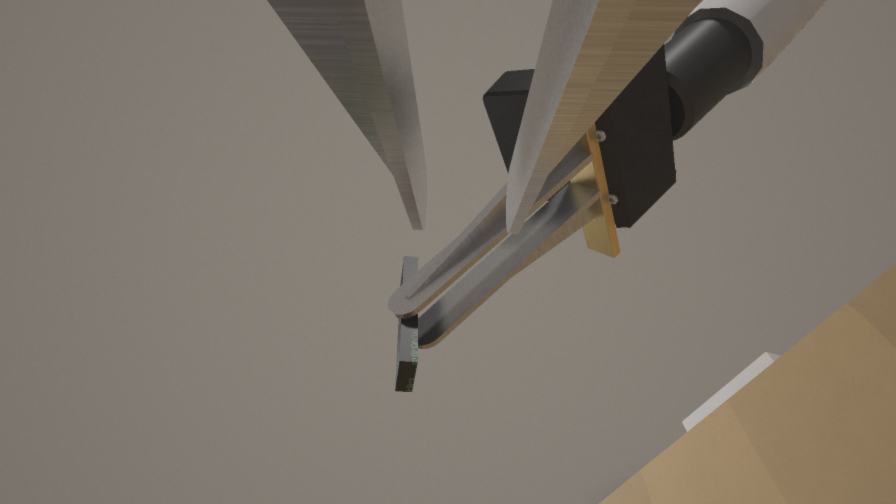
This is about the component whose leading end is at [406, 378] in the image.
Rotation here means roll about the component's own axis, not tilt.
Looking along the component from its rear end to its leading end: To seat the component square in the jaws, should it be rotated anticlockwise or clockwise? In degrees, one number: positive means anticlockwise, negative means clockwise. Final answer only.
-30.6
